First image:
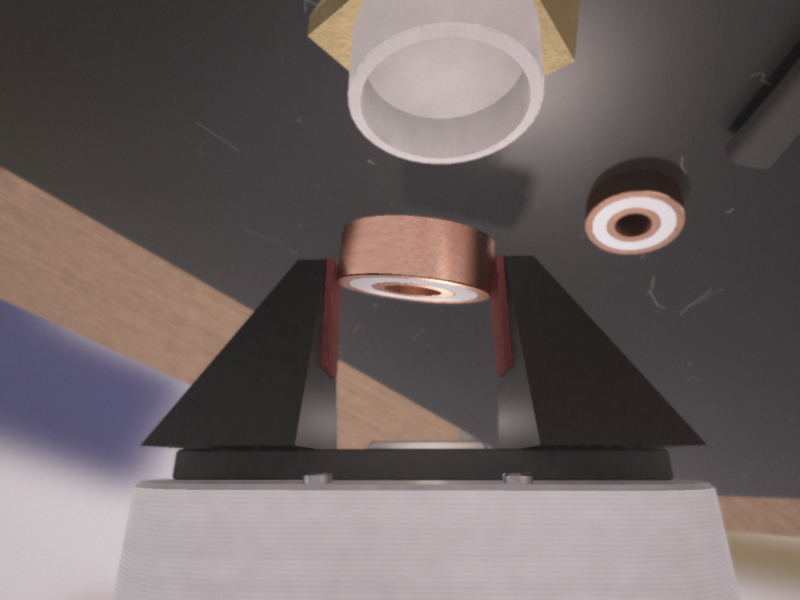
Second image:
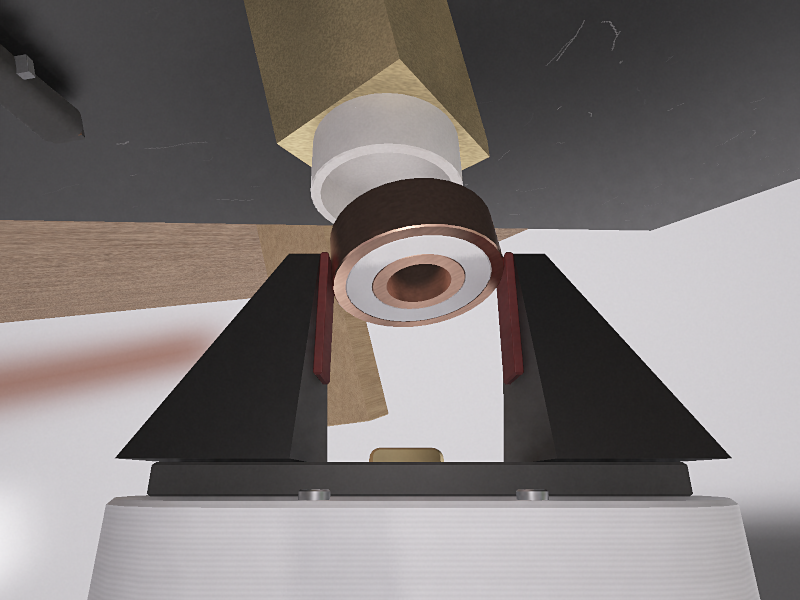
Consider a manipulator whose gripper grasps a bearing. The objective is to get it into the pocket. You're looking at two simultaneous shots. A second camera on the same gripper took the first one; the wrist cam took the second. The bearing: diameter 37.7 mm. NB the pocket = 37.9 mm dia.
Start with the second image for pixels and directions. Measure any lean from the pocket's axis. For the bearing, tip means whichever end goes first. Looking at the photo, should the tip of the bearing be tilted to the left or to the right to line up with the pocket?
To the right.
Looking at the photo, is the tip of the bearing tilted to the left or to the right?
To the left.
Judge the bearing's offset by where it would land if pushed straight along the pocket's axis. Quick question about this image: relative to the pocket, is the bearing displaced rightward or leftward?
It's displaced rightward.
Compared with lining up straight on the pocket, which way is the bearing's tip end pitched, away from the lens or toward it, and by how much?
Away from the lens, 9.2°
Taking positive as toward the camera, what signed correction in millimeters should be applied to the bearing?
-17.5 mm
